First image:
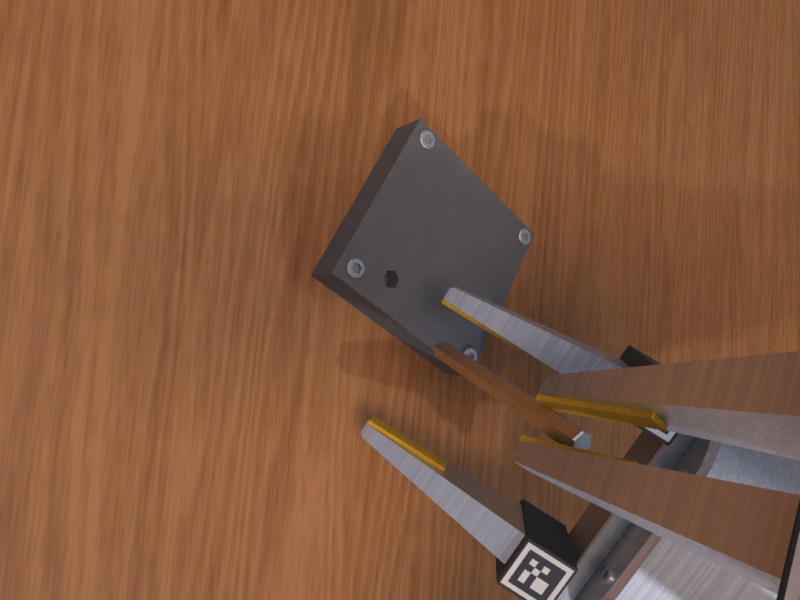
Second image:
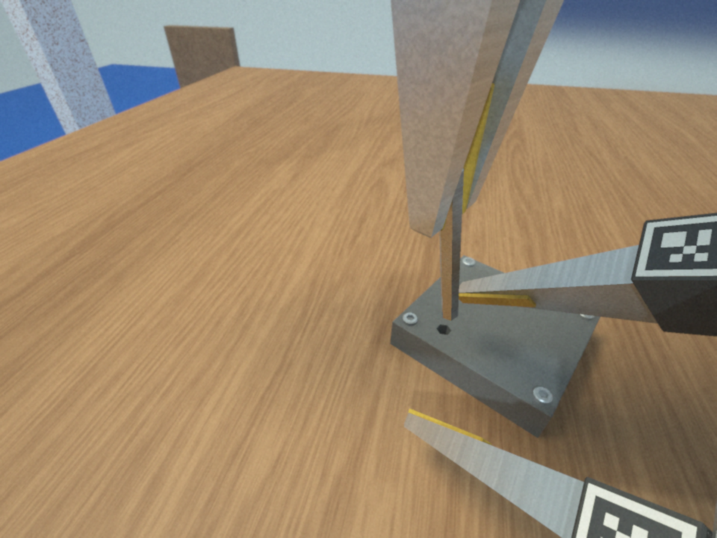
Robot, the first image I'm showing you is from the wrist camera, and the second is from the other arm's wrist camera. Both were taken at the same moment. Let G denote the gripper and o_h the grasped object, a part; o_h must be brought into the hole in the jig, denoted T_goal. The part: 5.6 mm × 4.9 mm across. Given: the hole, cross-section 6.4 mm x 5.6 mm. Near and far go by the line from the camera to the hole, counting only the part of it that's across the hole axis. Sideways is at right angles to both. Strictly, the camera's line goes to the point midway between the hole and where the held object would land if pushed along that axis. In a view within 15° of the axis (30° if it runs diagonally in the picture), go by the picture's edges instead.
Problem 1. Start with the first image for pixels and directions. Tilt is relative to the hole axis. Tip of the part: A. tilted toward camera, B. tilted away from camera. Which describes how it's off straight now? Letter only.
B

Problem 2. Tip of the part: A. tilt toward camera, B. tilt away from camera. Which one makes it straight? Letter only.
A

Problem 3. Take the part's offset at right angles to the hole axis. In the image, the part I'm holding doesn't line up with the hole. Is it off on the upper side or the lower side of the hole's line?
lower

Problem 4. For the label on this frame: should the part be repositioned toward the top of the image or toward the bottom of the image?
Top

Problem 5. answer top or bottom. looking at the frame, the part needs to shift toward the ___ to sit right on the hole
top

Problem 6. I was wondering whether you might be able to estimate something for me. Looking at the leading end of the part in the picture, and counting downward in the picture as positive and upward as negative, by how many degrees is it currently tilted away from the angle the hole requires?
-14.9°

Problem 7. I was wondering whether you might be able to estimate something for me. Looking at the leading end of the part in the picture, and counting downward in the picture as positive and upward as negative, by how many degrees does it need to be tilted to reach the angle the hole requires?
+14.9°

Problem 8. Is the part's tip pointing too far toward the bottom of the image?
No

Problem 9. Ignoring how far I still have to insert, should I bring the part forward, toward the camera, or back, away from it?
I should bring it back.

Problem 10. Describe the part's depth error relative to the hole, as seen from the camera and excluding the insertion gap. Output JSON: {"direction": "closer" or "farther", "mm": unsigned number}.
{"direction": "closer", "mm": 3.4}

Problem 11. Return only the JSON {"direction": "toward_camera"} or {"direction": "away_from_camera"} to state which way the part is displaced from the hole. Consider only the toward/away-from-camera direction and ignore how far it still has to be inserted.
{"direction": "toward_camera"}

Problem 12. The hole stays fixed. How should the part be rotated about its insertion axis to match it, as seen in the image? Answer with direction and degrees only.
counterclockwise 19.7 degrees

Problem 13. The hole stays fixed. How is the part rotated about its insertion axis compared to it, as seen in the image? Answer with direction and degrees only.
clockwise 19.7 degrees
